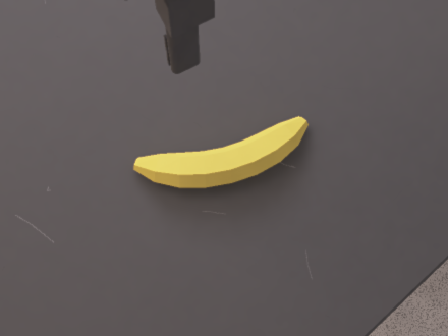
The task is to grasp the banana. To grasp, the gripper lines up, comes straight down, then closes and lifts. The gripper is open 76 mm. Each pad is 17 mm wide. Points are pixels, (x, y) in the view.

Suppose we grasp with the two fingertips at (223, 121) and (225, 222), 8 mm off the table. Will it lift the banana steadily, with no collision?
Yes.
